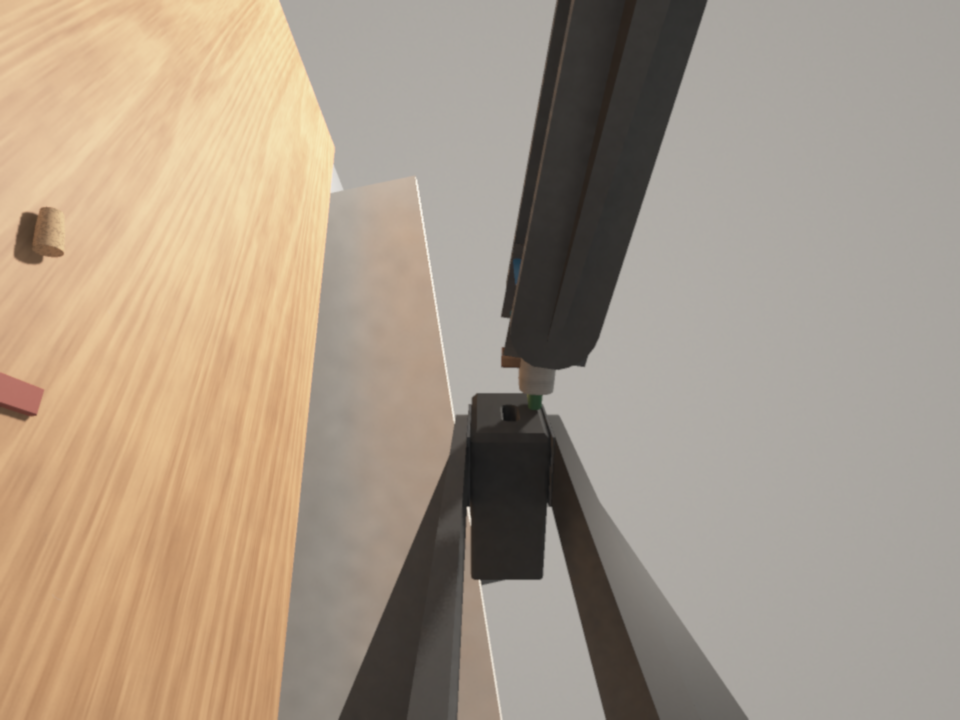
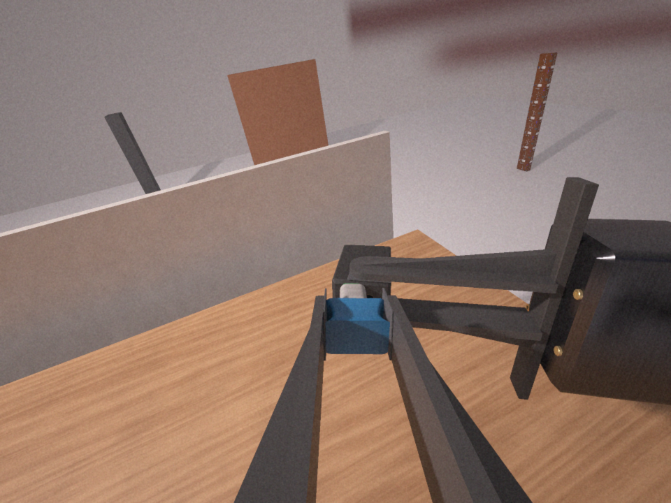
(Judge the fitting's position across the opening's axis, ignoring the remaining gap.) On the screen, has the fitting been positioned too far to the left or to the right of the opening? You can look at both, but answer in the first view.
It has been positioned too far to the right.

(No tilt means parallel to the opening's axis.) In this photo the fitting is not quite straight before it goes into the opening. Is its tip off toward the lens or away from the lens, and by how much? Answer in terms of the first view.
Away from the lens, 9°

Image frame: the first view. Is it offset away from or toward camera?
Away
